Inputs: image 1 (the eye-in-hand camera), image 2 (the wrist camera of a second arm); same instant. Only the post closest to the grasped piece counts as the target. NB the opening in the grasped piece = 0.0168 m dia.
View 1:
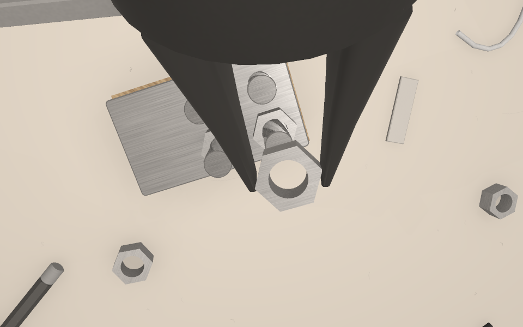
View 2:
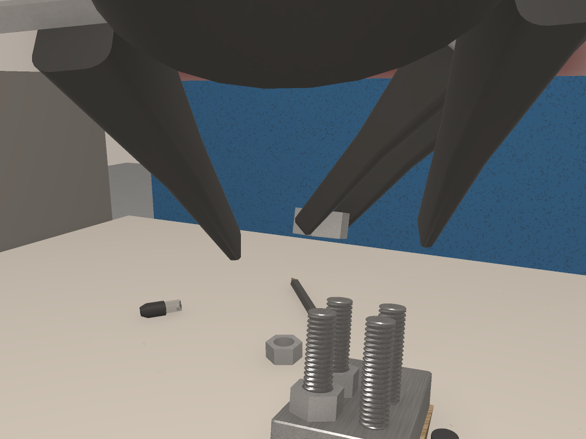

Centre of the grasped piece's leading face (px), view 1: (287, 171)
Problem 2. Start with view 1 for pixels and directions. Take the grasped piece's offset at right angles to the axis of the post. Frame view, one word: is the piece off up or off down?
down
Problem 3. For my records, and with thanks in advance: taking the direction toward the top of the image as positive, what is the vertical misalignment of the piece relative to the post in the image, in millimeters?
-3.5 mm
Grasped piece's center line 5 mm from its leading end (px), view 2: (321, 226)
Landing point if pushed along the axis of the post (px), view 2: (315, 310)
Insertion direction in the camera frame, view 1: [-0.02, -0.25, 0.97]
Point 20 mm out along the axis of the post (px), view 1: (281, 153)
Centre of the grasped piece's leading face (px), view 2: (320, 236)
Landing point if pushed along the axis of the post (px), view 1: (281, 151)
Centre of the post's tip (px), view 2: (322, 311)
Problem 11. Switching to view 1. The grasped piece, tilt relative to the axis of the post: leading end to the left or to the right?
Right
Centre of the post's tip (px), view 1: (279, 145)
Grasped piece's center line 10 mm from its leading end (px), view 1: (288, 177)
